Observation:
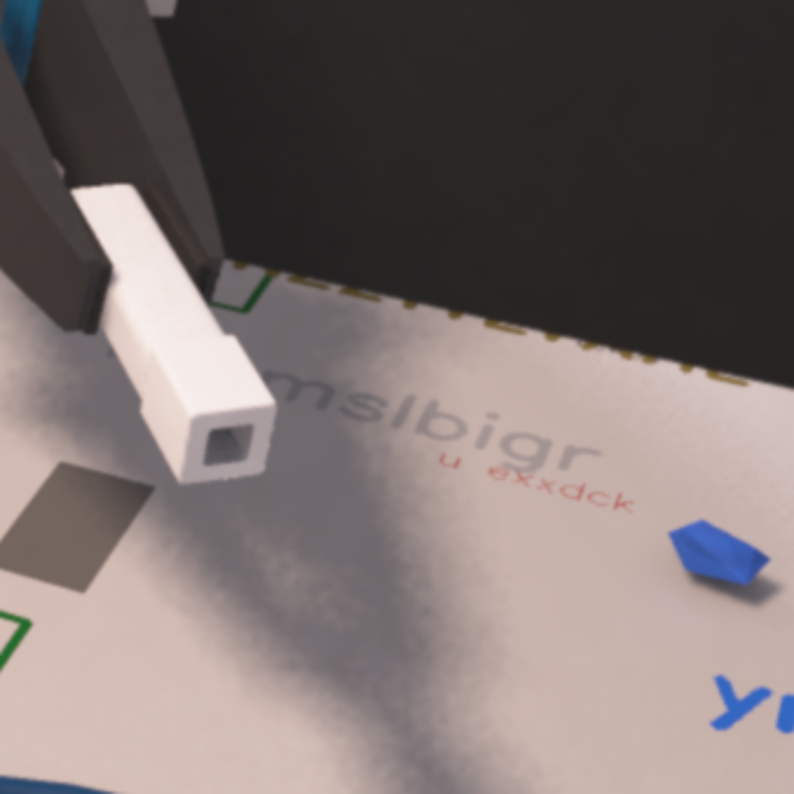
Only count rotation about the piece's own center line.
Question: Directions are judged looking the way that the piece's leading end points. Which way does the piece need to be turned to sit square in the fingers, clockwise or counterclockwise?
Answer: Counterclockwise
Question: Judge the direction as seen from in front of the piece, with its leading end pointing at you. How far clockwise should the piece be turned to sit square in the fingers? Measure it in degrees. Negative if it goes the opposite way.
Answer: 6
